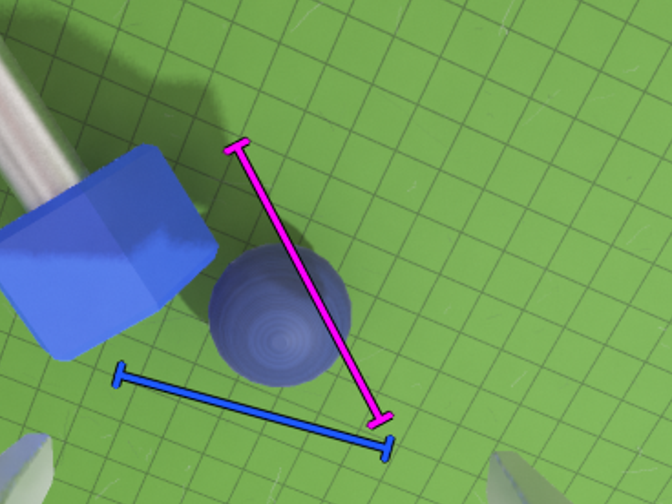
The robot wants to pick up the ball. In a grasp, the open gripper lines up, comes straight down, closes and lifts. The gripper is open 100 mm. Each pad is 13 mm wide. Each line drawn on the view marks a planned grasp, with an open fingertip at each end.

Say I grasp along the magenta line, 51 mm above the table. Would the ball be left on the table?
Yes.
